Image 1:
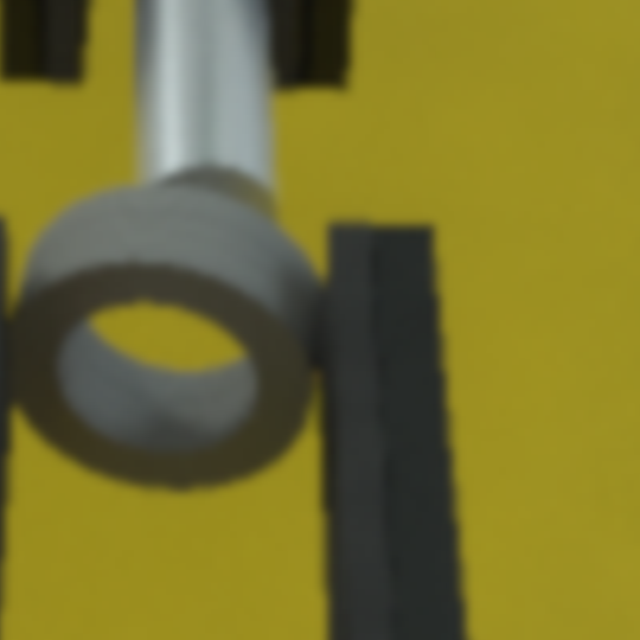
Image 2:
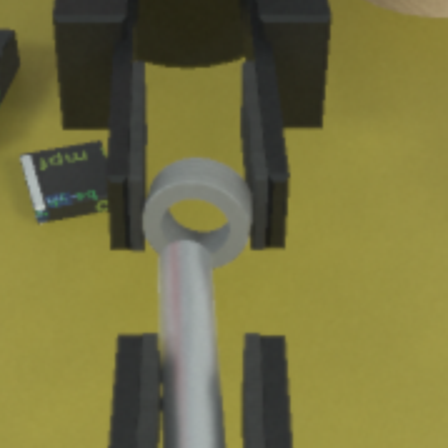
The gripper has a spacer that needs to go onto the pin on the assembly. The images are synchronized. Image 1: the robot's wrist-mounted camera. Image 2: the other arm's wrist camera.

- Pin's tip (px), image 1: (207, 219)
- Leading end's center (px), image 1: (175, 299)
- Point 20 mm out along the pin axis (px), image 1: (215, 458)
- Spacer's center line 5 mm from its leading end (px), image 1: (161, 358)
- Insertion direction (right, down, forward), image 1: [-0.02, -0.68, 0.73]
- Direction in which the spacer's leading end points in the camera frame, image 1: [0.14, -0.68, 0.72]
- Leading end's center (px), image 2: (195, 227)
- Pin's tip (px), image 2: (184, 262)
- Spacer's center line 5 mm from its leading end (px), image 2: (199, 209)
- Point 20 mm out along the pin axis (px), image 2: (180, 189)
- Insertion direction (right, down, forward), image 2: [0.06, 0.70, -0.71]
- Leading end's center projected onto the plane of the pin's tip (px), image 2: (197, 258)
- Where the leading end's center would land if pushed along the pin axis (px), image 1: (173, 209)

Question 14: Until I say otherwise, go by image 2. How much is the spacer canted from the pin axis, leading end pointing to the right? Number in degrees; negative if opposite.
-9
